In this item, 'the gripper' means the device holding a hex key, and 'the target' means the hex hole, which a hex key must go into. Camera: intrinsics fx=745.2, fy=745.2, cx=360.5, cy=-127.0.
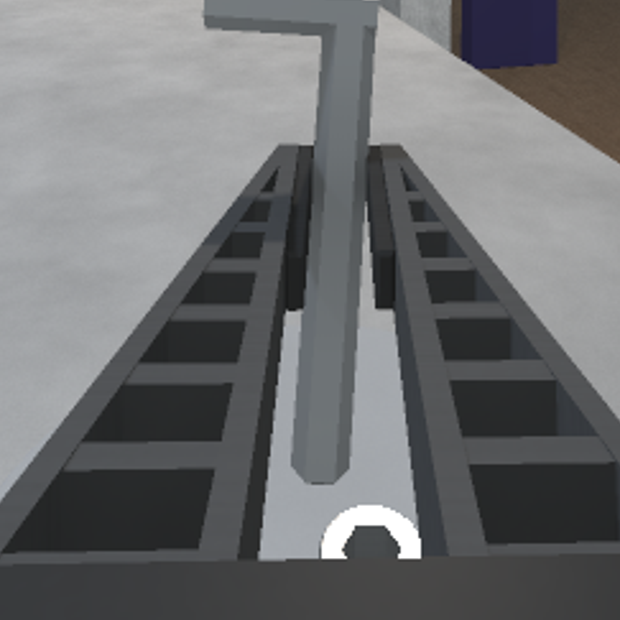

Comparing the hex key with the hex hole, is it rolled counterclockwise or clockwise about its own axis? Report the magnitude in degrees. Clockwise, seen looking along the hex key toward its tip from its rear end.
0°

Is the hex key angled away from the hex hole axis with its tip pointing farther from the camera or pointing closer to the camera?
closer

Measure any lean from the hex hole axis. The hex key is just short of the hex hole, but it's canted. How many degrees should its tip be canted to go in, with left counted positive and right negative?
-3°

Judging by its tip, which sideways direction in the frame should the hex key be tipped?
Right

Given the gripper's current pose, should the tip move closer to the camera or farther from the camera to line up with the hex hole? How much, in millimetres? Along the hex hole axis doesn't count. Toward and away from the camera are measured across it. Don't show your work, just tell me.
closer, 0.5 mm

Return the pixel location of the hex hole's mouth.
(371, 549)

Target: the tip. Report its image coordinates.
(319, 471)

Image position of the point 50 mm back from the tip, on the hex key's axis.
(342, 132)

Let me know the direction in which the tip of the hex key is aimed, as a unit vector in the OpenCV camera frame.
[-0.07, 0.98, -0.19]

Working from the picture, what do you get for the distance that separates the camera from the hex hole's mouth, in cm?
15.5 cm

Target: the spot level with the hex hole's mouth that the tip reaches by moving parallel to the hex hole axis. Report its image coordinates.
(319, 546)

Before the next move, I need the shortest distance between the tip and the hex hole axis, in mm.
8.1 mm
